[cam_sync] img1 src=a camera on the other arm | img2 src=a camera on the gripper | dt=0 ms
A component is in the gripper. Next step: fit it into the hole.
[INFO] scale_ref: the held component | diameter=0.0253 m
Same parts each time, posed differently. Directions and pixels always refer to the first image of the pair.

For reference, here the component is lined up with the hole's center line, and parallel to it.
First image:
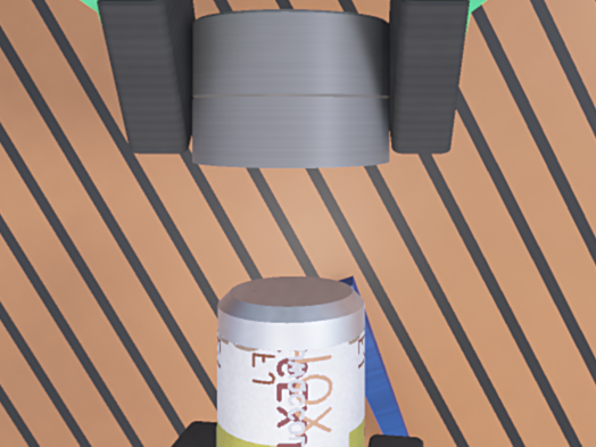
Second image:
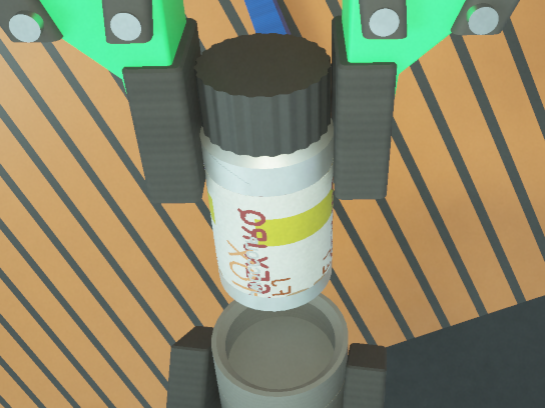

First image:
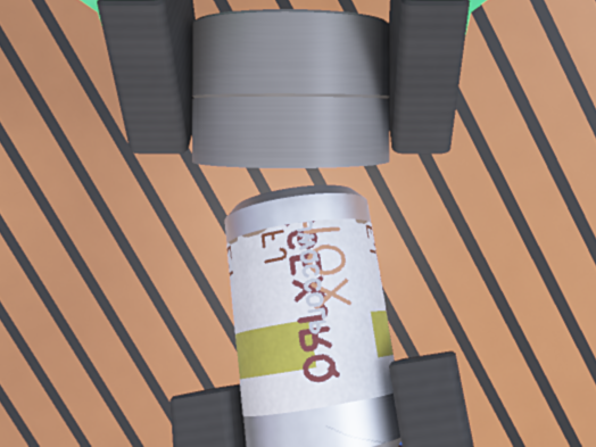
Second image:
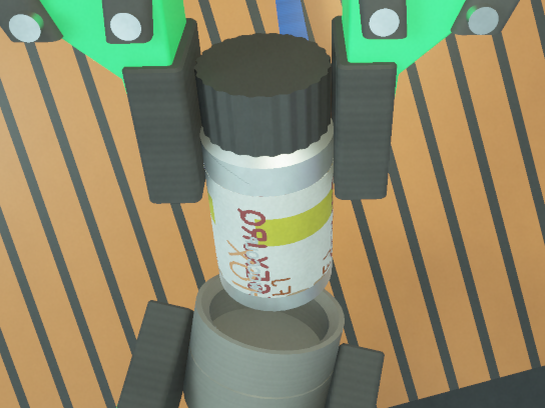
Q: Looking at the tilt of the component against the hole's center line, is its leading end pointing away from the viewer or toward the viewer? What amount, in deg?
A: Away, 19.4°

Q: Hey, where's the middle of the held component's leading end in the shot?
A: [295, 201]

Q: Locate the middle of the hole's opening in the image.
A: [291, 160]

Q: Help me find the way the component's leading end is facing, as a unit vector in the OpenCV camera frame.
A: [-0.15, -0.93, 0.33]

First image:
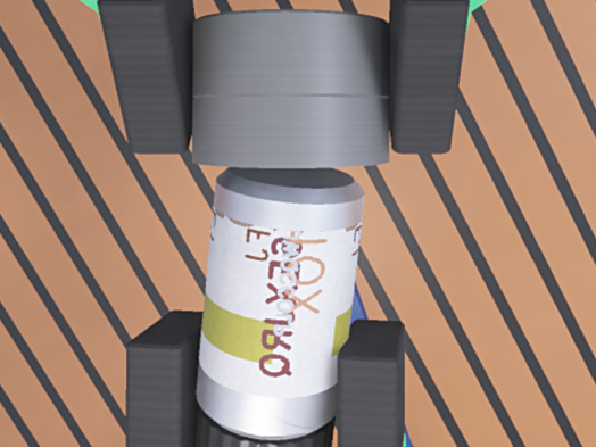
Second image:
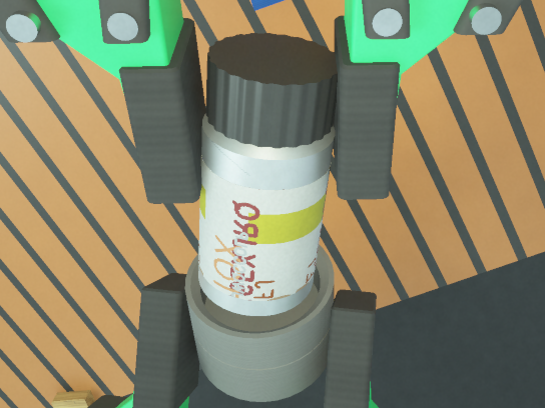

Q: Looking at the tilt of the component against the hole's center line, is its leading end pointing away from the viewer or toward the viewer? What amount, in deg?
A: Toward, 7.3°

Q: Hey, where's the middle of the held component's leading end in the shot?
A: [292, 173]

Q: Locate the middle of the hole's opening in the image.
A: [291, 160]

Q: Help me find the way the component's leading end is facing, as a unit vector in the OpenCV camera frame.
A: [0.11, -0.99, -0.11]

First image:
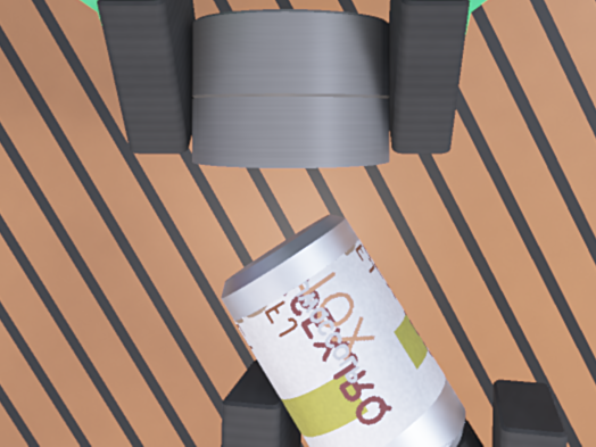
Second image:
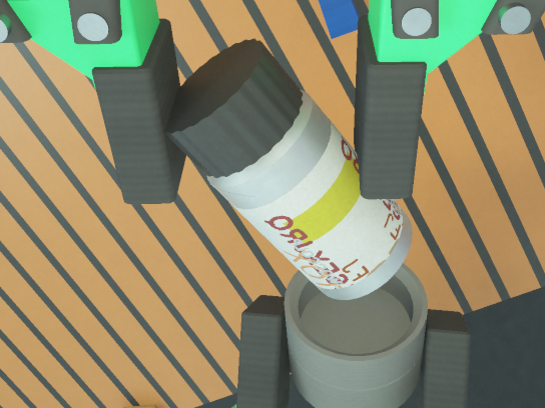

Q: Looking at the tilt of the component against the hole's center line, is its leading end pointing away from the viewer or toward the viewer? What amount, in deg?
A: Away, 7.9°

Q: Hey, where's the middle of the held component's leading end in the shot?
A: [278, 247]

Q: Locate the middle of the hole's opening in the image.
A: [291, 160]

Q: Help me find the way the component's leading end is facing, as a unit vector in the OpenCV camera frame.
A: [-0.53, -0.84, 0.09]
